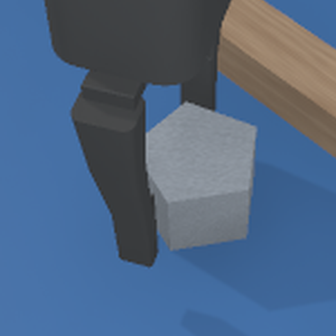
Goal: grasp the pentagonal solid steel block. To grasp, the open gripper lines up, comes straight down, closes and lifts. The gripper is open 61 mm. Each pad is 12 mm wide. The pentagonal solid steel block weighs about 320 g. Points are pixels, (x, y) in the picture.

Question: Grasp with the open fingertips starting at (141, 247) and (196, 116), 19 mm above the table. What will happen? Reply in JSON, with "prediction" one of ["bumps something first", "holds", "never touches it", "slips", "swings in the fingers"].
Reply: {"prediction": "holds"}
